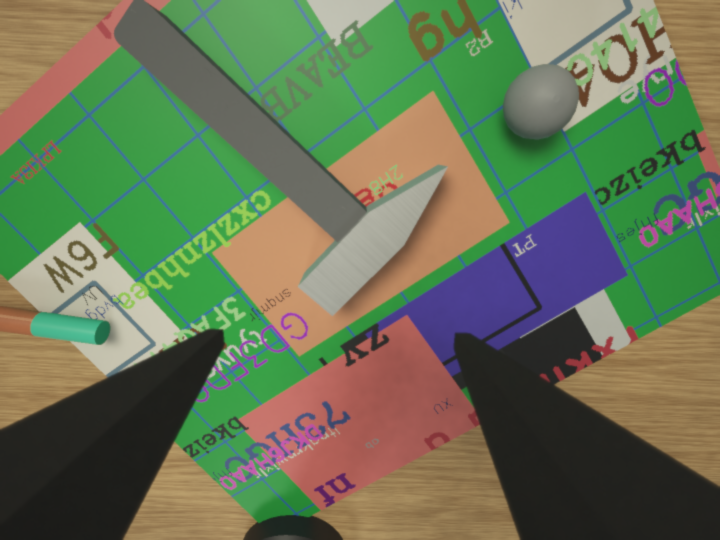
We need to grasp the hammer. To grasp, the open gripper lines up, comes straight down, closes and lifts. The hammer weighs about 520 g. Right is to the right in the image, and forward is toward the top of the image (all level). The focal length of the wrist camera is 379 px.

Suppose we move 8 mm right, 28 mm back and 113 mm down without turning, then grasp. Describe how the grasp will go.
It slips out as the fingers close.

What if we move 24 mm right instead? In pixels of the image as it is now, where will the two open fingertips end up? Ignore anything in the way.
(298, 336) and (527, 339)

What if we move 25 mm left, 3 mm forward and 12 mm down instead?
(166, 313) and (378, 317)

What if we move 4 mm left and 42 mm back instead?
(226, 441) and (435, 444)

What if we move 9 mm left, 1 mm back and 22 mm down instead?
(220, 312) and (417, 315)

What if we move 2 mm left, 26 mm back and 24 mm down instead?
(246, 366) and (431, 368)

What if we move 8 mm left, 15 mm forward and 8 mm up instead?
(183, 302) and (438, 307)

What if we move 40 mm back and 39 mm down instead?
(262, 374) and (427, 377)

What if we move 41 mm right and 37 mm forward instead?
(345, 224) and (598, 229)
